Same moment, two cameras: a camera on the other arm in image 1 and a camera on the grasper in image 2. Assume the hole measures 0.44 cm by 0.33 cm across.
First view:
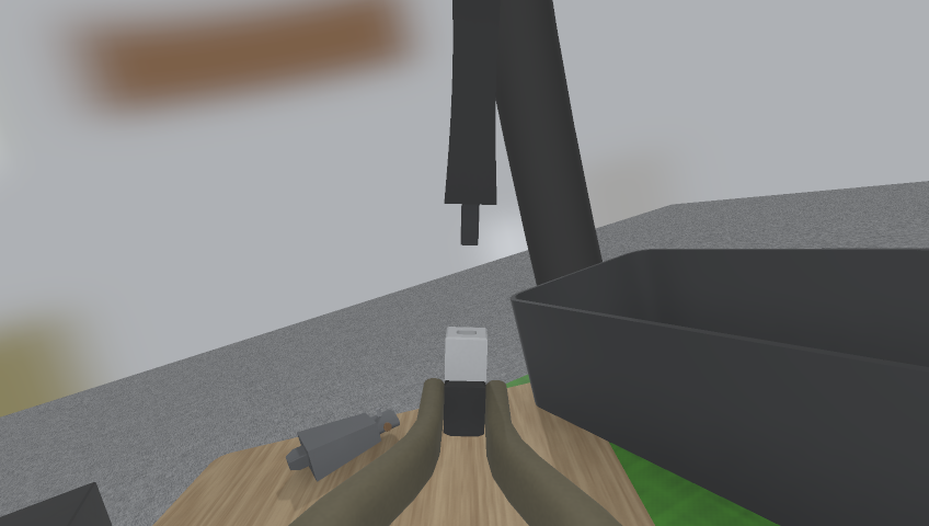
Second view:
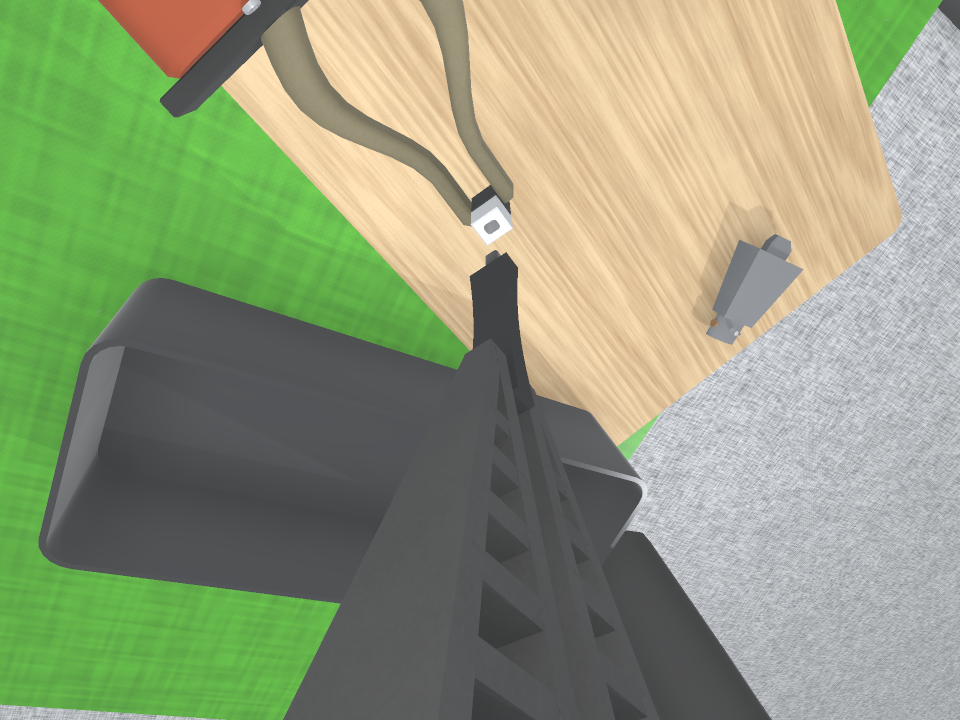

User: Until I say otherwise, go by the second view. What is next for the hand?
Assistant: It's lined up and straight, so slide it straight in.
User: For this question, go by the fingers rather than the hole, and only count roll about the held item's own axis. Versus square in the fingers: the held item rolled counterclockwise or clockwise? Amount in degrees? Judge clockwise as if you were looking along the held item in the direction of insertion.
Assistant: 0.0 deg
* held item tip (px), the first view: (469, 244)
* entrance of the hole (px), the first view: (466, 332)
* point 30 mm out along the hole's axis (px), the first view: (470, 197)
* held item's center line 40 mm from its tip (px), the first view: (475, 49)
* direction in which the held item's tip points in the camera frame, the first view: [-0.03, 0.98, 0.19]
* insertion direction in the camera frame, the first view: [-0.03, 0.98, 0.19]
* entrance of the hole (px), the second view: (491, 227)
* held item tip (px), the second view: (493, 256)
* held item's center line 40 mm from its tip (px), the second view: (496, 340)
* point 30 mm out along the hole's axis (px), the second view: (493, 274)
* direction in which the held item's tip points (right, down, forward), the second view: [0.00, -0.57, 0.82]
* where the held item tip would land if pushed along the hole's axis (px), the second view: (491, 227)
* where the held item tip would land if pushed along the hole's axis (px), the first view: (466, 332)
